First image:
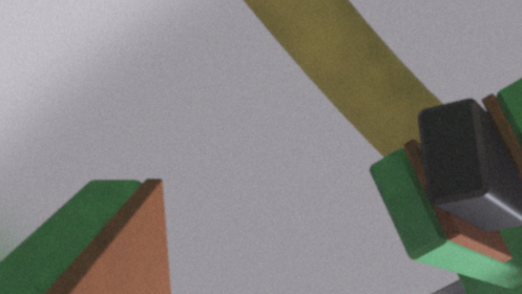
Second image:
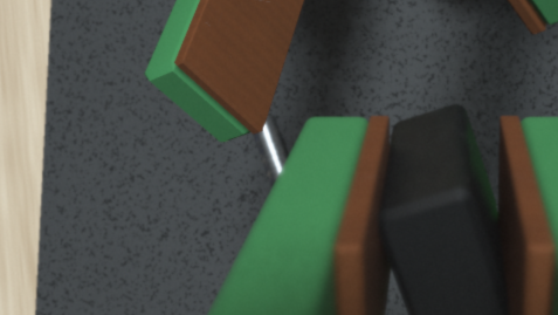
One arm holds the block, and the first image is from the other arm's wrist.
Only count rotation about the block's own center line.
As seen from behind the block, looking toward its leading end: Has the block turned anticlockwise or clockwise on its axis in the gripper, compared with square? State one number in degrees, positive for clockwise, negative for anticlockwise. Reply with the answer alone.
-18
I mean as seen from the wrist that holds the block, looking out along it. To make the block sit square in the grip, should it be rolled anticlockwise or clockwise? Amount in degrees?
18 deg clockwise
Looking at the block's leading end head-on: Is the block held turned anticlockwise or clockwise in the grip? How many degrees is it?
18 deg clockwise
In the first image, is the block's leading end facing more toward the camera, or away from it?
toward
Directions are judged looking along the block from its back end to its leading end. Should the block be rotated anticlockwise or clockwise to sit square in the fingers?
clockwise
